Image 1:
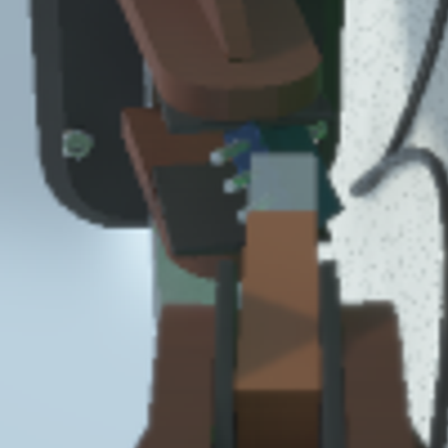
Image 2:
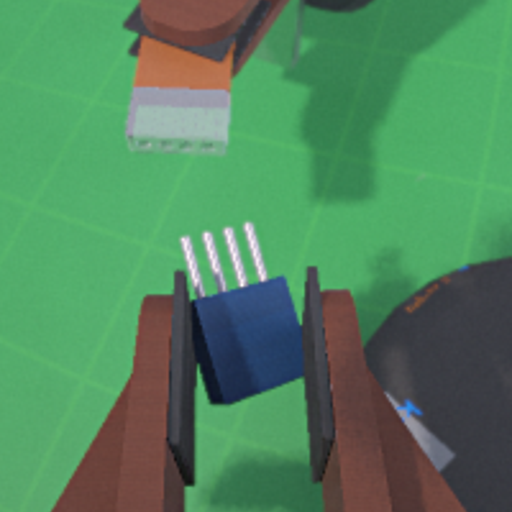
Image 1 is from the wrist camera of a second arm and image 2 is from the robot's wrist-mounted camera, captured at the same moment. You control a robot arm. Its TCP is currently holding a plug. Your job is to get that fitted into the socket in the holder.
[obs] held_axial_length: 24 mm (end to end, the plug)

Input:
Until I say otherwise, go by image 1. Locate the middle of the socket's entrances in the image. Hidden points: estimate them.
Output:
(283, 227)
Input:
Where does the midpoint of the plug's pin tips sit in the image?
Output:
(235, 201)
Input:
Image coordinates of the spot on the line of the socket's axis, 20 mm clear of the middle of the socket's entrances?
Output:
(285, 125)
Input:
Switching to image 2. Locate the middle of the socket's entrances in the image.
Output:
(176, 146)
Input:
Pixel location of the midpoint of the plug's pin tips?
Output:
(217, 231)
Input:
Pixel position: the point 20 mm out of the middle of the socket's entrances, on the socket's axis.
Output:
(163, 261)
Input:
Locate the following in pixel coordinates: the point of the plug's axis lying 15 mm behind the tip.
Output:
(246, 332)
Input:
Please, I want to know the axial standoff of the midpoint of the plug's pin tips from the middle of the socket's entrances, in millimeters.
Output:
17.1 mm
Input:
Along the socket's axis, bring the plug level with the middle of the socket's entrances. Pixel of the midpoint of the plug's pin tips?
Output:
(224, 130)
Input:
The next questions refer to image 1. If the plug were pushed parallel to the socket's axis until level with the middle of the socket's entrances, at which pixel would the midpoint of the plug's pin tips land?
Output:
(227, 295)
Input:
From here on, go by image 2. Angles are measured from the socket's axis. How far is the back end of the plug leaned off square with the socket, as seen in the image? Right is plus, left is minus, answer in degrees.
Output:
20°
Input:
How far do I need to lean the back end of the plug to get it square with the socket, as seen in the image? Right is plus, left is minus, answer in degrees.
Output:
-20°
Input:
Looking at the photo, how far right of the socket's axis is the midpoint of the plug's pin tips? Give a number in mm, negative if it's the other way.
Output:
+7.3
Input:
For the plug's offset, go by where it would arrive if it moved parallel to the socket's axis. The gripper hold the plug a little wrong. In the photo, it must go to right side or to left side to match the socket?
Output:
Left side
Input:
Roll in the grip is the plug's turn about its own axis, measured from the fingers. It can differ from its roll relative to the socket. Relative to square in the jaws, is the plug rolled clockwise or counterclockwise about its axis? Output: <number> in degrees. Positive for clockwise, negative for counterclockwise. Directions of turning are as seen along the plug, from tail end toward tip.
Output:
+32
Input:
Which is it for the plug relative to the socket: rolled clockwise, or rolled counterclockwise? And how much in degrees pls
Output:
Clockwise, 29°
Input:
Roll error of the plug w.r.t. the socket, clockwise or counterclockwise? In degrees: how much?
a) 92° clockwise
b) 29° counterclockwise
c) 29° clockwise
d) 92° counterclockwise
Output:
c
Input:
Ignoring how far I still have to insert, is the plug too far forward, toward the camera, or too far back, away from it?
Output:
It's too far forward.
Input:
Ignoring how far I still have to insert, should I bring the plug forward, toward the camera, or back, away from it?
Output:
I should bring it back.
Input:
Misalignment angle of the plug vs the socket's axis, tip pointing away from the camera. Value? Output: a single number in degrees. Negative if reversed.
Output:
-18
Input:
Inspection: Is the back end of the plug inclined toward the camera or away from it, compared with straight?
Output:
The back end is inclined 18° away from the camera.
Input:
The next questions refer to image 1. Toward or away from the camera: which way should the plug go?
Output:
Toward the camera
